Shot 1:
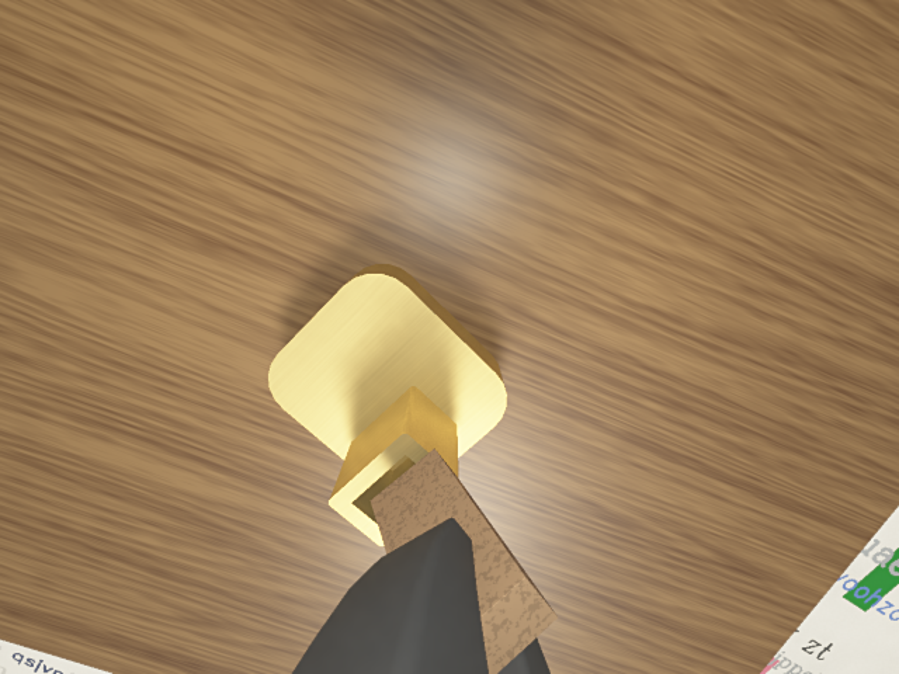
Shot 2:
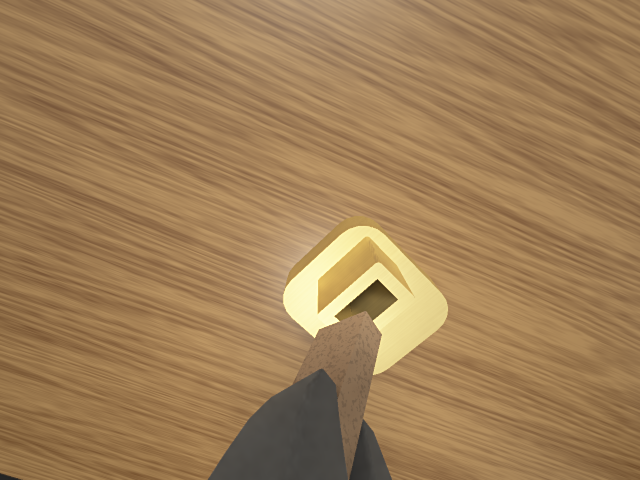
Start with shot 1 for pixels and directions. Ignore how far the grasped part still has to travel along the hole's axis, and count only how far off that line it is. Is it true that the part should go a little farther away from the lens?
Yes

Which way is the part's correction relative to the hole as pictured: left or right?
Left

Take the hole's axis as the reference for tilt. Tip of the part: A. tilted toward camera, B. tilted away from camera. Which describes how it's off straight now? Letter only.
B

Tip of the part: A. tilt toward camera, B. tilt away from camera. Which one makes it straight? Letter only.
A

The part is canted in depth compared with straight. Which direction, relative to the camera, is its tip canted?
Away from the camera

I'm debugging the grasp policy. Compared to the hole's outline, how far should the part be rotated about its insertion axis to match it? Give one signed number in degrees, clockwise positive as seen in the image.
-10°

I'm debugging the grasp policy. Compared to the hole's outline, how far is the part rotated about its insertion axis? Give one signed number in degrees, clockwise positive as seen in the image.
10°

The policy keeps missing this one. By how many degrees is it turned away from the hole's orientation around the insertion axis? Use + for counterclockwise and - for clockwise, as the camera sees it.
-10°

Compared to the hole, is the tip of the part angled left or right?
Left.
